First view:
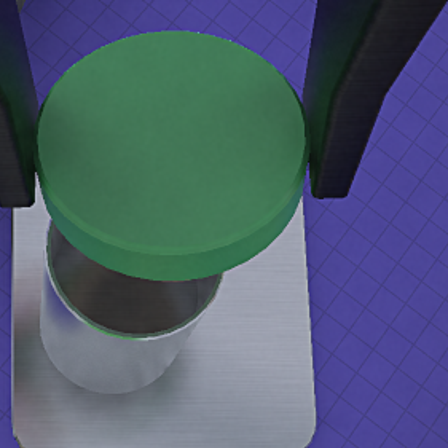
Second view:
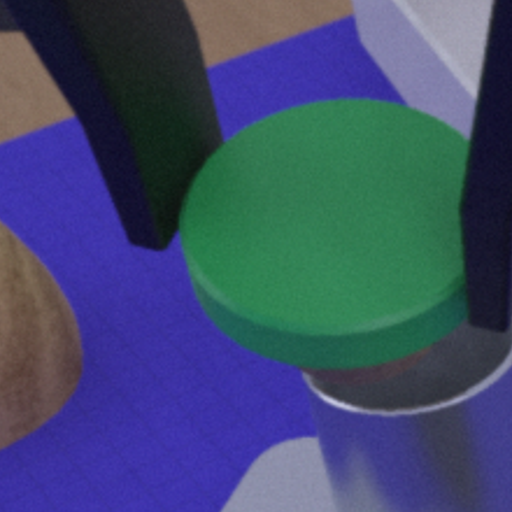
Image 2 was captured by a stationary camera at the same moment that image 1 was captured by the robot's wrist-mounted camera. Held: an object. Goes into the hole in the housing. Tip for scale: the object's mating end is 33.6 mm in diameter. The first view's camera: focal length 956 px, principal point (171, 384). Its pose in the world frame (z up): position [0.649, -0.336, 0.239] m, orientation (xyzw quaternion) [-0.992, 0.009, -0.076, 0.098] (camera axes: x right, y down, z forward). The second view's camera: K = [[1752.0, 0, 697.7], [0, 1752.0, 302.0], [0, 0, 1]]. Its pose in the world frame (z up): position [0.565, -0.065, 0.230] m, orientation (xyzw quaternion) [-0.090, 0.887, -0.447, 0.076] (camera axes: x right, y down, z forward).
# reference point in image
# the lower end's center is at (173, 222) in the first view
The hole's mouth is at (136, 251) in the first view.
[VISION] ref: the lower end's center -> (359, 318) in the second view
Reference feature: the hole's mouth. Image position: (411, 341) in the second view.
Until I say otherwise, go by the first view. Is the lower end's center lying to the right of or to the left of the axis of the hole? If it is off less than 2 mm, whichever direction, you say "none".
Right
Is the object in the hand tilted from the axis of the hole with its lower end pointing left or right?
Right
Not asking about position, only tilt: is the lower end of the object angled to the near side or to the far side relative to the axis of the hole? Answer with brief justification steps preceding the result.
Lower end at (173, 222)
20 mm back along its center line: (171, 158)
If it were straight, that would be at (190, 181)
The difference has a component of 16.3 px to the far side
At about 5.29 px/mm, that's 16.3 / 5.29 = 3.1 mm
Its tail end leans asin(3.1 / 20) = 9° that way, so its lower end points to the near side
Answer: Near side
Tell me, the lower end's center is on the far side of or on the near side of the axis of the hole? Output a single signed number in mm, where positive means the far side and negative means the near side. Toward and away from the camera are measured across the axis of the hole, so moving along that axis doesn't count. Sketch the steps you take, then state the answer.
The first view: lower end at (173, 222), hole at (136, 251)
The second view: lower end at (359, 318), hole at (411, 341)
Let g be the gap along the axis, d the offset away from the first view's camera, and s the offset to the right in the first view
s ≈ 4.8 mm
In the first view it looks 7.5 mm out along the axis: 0.35 g + 0.94 d - 0.03 s = 7.5
In the second view it looks 5.2 mm out along the axis: 0.81 g - 0.39 d + 0.44 s = 5.2
Solving: g = 6.6 mm, d = 5.7 mm
Answer: 5.7
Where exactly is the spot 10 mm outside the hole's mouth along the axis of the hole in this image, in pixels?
(142, 233)
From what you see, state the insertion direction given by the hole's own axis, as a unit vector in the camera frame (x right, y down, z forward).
[-0.15, 0.20, 0.97]
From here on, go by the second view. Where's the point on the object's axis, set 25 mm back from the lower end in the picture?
(342, 214)
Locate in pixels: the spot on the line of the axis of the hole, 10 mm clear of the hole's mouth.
(402, 291)
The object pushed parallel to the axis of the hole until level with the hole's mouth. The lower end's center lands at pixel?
(366, 351)
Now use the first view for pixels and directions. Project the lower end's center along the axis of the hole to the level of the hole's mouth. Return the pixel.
(168, 234)
